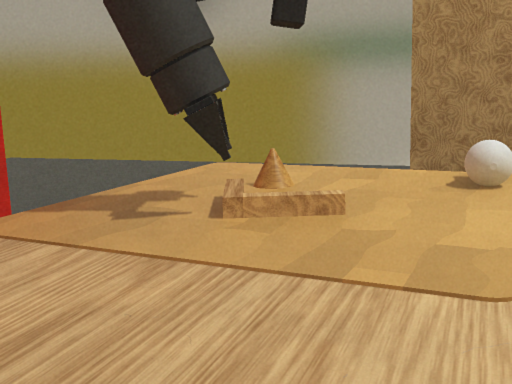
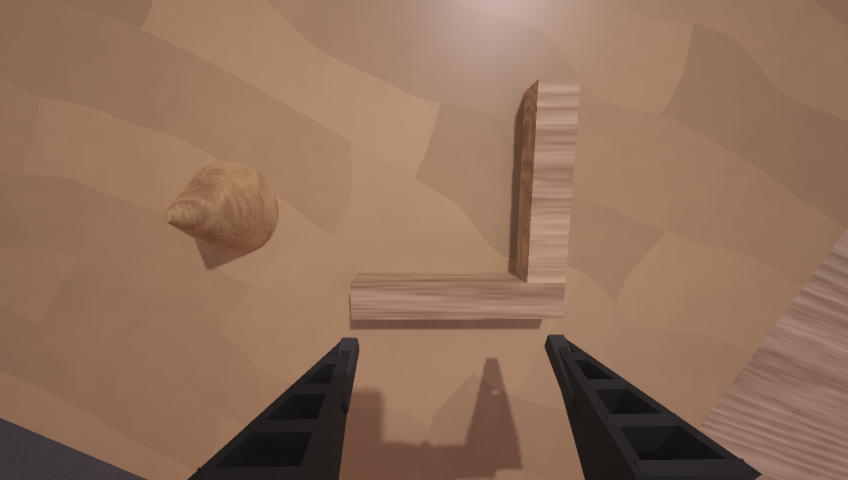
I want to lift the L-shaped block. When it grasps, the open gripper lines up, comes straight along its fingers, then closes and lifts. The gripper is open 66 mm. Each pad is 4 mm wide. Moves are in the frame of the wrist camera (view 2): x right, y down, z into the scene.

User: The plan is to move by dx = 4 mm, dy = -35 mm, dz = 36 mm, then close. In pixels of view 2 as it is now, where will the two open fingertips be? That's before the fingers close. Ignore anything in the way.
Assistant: [382, 242] and [525, 240]

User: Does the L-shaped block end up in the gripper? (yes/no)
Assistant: no

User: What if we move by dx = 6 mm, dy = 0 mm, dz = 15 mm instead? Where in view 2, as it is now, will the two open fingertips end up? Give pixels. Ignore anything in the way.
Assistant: [381, 331] and [546, 328]

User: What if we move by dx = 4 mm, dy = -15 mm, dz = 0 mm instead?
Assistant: [370, 299] and [556, 296]

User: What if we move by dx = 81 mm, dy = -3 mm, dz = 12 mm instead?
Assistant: [574, 326] and [743, 324]

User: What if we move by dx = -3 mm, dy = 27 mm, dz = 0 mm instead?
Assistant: [350, 419] and [537, 416]

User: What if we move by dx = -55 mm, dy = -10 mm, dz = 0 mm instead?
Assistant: [202, 316] and [389, 313]
